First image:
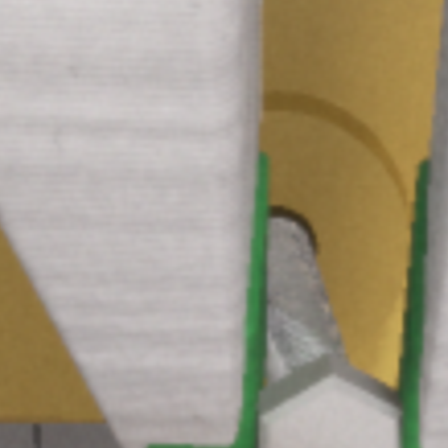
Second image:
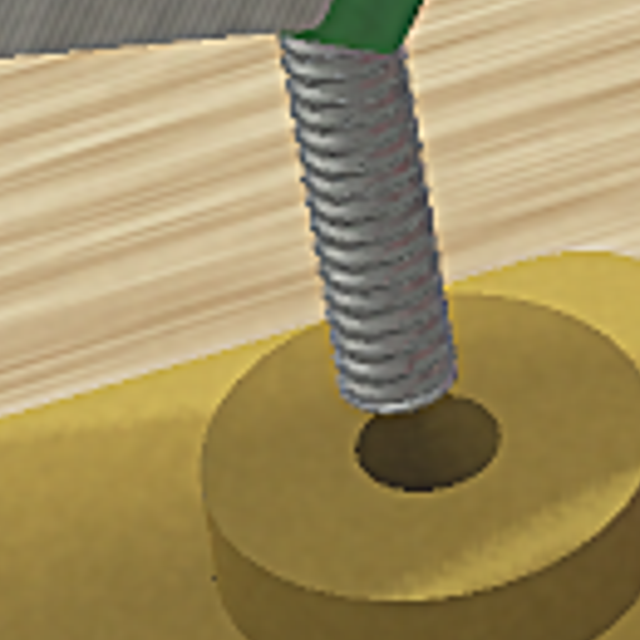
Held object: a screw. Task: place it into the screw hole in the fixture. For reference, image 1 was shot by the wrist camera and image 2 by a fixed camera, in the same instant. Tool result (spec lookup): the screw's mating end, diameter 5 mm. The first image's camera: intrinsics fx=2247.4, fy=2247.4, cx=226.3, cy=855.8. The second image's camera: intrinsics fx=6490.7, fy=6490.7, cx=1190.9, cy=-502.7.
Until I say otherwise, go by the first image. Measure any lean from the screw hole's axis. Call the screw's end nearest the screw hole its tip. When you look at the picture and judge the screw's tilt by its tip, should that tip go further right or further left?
The tip should go further right.
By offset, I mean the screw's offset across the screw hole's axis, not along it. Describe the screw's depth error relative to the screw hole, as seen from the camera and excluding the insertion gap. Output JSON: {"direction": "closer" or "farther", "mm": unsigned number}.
{"direction": "closer", "mm": 0.8}
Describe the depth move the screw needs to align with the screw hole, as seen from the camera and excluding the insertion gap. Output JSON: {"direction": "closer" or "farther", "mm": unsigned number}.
{"direction": "farther", "mm": 0.8}
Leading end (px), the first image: [273, 251]
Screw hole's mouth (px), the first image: [274, 248]
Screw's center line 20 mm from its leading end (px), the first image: [302, 353]
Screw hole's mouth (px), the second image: [428, 442]
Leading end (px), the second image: [399, 383]
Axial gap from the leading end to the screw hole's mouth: 3.5 mm
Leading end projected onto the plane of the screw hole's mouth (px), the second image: [408, 447]
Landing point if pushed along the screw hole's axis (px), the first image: [275, 236]
